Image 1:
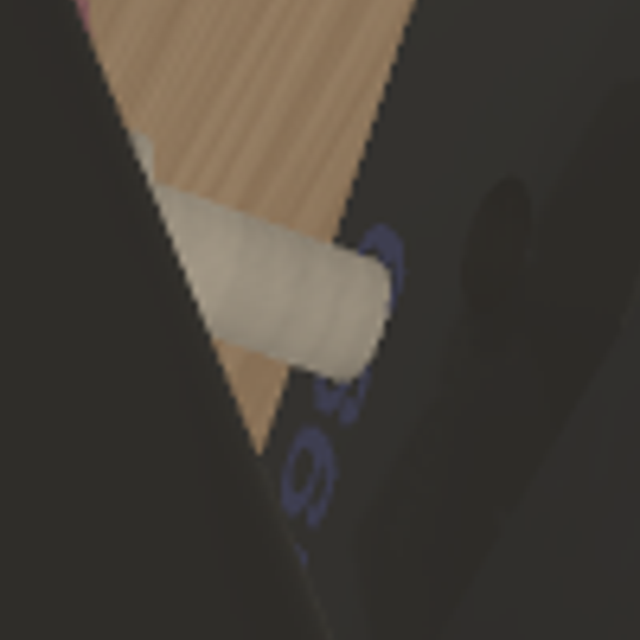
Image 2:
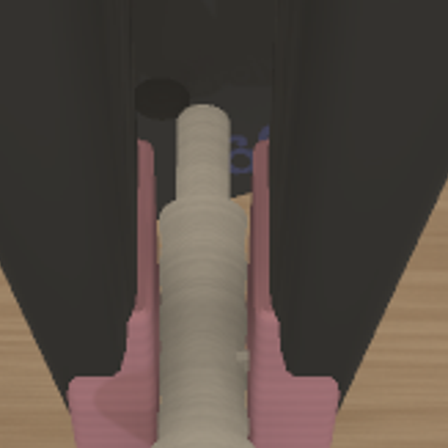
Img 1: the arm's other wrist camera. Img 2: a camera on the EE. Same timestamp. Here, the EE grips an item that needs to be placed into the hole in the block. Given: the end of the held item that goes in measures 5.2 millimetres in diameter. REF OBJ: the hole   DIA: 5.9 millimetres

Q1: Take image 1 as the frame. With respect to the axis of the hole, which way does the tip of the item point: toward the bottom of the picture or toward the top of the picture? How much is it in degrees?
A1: 2° down

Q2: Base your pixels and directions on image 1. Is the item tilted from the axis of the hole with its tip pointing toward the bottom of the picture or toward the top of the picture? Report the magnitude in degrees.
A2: 2° down

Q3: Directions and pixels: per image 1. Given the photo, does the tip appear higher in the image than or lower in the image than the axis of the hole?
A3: Lower

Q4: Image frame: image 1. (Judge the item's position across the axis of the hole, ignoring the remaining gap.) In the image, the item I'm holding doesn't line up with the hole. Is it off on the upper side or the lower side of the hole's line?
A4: lower

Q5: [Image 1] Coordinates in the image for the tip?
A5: [362, 322]

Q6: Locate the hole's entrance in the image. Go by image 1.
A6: [495, 244]

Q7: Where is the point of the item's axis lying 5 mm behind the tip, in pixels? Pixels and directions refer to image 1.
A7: [252, 283]

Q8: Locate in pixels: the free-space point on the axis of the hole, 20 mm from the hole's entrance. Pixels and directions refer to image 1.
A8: [56, 102]

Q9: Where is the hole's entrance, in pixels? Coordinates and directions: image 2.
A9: [161, 99]

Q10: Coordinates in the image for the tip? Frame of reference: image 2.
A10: [203, 121]

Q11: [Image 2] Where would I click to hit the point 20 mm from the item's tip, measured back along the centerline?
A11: [203, 301]

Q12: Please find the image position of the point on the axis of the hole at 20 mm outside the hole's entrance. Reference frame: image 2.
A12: [158, 266]

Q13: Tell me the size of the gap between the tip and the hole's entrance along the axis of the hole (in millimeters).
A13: 4.6

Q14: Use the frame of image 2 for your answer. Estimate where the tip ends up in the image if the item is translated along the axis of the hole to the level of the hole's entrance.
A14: [203, 84]

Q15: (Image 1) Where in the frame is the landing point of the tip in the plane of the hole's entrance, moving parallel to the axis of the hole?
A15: [461, 353]

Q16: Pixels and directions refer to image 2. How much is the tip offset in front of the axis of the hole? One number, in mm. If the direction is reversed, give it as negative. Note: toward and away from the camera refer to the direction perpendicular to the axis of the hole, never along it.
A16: 2.2

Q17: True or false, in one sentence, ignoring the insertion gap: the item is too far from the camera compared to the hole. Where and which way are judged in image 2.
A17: False, it is not too far from the camera.
